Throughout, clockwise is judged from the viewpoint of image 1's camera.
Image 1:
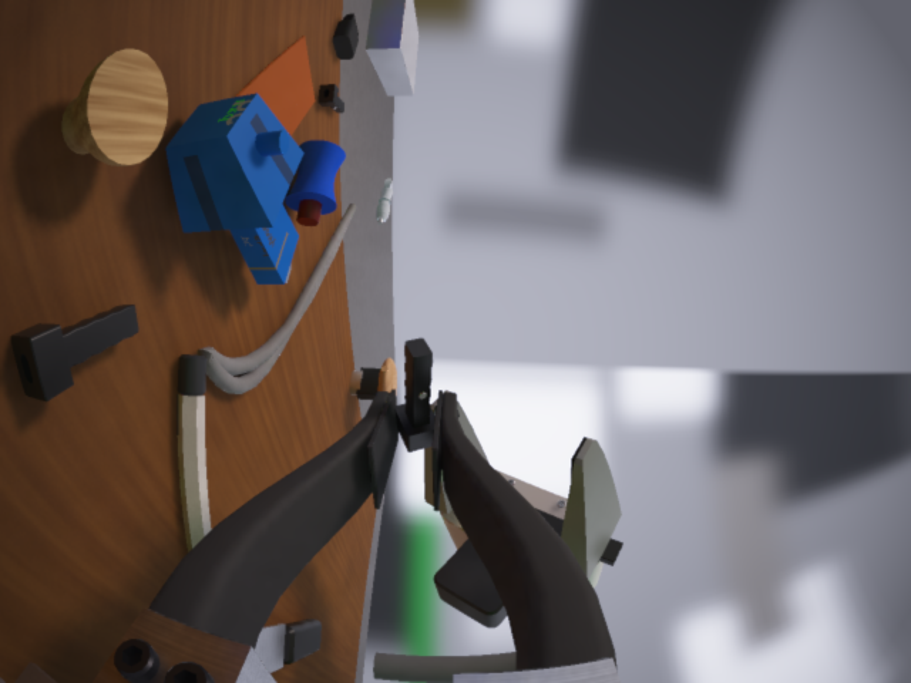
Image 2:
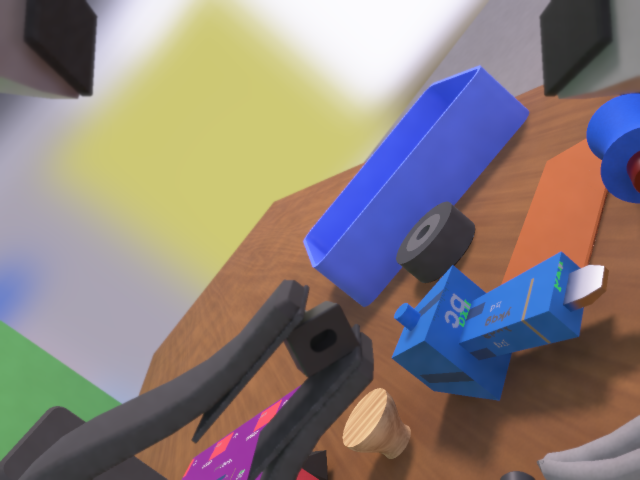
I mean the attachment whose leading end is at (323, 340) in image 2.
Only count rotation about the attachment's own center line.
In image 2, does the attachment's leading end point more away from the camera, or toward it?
toward

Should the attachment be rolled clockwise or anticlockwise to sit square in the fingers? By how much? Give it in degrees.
24° clockwise
